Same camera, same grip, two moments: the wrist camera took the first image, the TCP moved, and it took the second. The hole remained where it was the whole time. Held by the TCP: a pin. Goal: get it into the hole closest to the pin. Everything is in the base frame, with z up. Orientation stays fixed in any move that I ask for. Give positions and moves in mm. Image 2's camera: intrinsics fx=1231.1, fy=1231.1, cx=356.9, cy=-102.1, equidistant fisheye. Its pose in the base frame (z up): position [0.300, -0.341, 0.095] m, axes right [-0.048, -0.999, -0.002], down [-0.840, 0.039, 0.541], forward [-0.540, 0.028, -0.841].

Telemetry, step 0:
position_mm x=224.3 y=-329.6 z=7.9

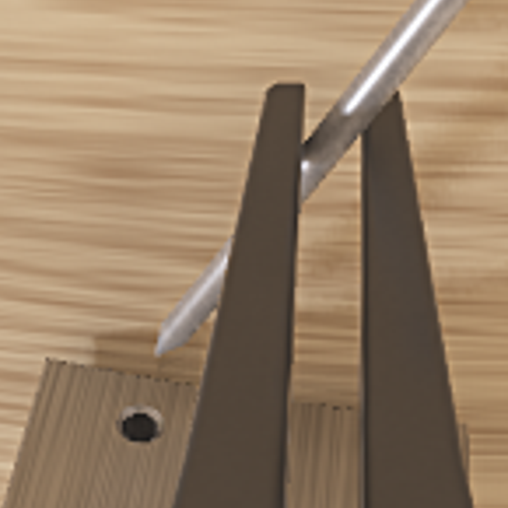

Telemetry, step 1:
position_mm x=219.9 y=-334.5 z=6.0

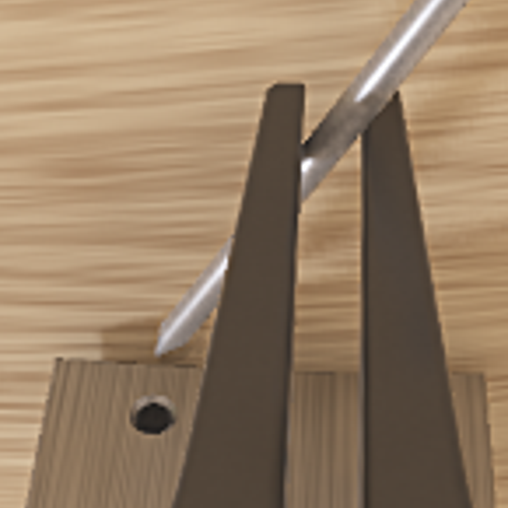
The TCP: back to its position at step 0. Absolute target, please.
x=224.3 y=-329.6 z=7.9
